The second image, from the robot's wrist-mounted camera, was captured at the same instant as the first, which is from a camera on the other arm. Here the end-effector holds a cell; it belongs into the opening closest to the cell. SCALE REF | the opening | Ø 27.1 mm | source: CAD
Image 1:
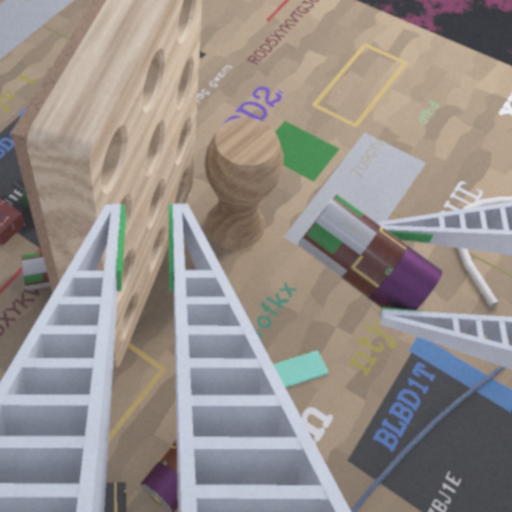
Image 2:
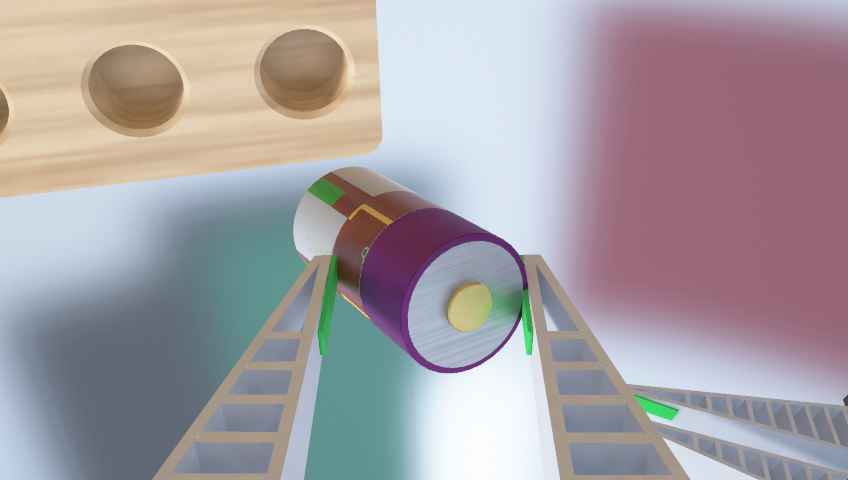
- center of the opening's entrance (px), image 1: (114,159)
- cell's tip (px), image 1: (316,219)
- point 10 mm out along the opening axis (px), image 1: (136,165)
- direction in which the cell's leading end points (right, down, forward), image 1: [-0.77, -0.60, 0.20]
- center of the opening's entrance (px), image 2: (305,73)
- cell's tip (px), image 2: (348,223)
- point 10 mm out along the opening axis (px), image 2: (308,86)
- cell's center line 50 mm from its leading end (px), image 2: (467,305)
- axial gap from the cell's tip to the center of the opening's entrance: 88.1 mm
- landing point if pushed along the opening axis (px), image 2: (308,69)
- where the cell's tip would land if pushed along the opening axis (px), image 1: (113,163)
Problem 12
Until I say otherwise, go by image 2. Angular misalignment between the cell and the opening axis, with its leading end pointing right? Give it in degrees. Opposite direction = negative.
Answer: -19.1
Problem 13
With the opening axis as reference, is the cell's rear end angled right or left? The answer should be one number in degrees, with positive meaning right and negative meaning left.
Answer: 19.1
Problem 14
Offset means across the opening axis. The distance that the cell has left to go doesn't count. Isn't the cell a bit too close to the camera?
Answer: Yes
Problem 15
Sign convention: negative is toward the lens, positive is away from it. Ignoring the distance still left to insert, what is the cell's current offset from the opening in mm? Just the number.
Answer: -1.0
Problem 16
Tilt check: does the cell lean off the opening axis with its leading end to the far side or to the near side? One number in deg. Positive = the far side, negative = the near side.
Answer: 10.1
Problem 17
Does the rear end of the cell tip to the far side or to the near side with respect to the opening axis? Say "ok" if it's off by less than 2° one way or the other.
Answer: near side
